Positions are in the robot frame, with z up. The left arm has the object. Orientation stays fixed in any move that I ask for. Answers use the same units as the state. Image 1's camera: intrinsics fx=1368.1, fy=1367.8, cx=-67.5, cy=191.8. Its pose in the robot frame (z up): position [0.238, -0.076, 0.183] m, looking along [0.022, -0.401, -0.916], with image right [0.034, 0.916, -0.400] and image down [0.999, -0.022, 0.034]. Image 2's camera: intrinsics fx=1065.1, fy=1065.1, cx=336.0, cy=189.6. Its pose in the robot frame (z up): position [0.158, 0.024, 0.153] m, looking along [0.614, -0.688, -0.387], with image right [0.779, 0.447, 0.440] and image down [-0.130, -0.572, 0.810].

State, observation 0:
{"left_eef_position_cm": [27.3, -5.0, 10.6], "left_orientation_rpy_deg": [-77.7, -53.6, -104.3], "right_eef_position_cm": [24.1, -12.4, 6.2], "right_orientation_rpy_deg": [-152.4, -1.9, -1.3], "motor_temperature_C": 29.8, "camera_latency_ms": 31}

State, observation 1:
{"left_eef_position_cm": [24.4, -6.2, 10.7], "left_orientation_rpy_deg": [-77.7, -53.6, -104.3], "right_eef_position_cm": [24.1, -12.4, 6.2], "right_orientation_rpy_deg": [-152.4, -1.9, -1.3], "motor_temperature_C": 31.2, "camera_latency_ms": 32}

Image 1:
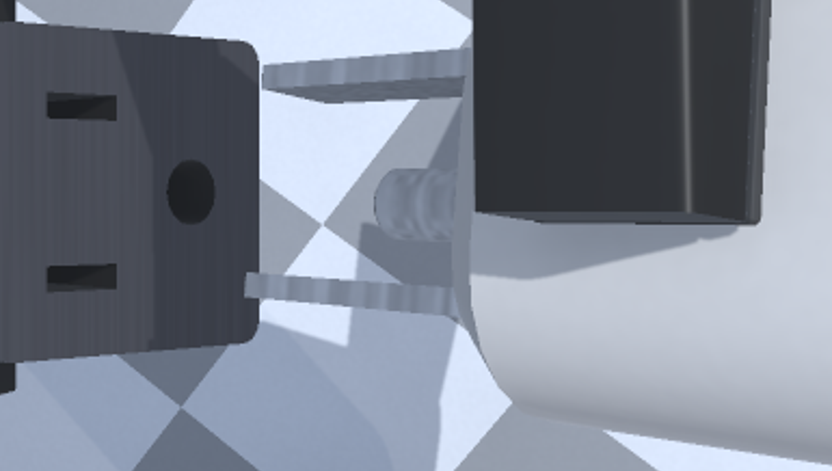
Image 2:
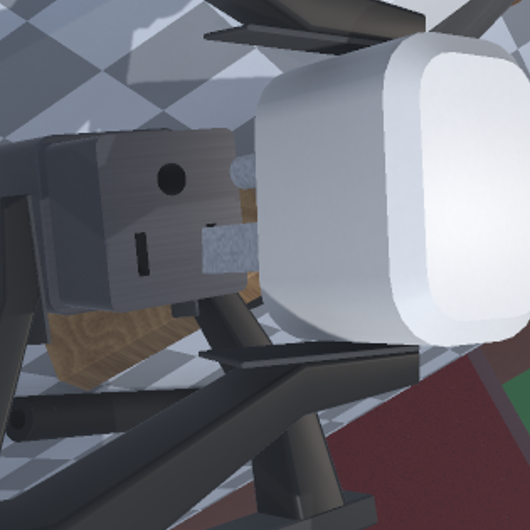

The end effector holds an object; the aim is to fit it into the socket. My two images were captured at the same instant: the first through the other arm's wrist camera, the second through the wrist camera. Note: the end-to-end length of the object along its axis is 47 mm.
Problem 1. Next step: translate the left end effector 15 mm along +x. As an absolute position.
[25.9, -6.2, 10.7]
